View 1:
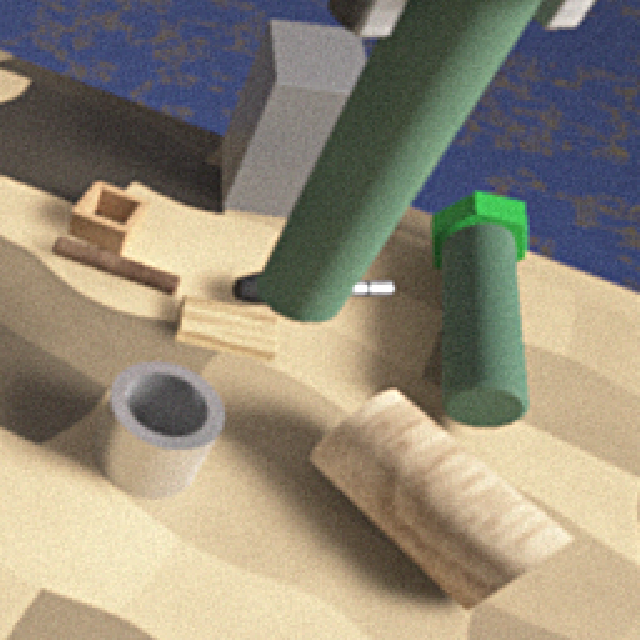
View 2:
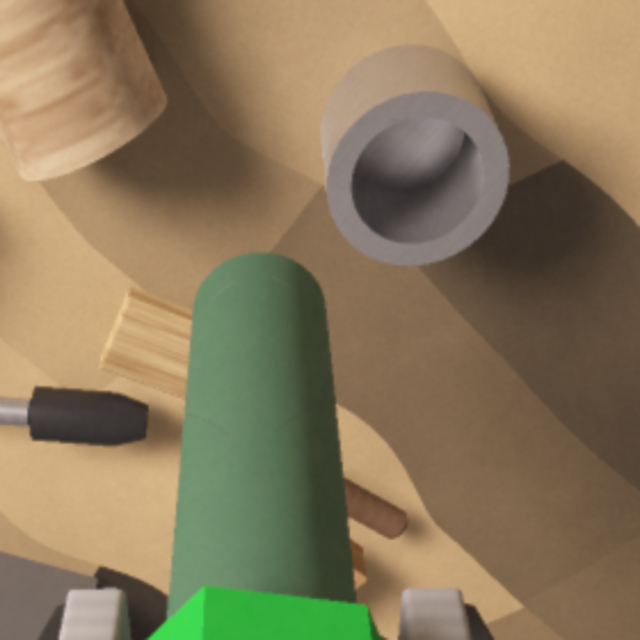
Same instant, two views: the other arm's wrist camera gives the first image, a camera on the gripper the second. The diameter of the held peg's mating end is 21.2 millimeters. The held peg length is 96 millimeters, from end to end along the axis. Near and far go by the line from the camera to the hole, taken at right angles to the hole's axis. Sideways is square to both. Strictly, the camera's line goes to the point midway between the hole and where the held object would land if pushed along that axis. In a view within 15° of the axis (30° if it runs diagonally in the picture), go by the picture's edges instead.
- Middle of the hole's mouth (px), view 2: (416, 182)
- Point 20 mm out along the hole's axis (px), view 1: (188, 358)
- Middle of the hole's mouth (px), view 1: (167, 404)
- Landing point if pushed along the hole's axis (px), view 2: (259, 224)
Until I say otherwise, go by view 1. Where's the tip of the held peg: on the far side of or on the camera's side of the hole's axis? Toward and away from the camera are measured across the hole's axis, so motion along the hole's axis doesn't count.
Far side
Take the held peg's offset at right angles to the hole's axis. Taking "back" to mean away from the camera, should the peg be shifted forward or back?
forward
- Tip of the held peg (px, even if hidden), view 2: (259, 309)
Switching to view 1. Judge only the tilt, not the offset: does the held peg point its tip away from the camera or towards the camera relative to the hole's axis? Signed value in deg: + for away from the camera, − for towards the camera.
0
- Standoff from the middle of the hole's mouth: 3.23 cm
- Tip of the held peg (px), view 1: (296, 298)
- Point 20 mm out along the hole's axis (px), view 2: (429, 231)
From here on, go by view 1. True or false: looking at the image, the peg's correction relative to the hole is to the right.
False
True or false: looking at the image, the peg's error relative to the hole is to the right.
True
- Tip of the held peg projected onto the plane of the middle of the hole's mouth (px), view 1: (250, 377)
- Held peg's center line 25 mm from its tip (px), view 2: (259, 393)
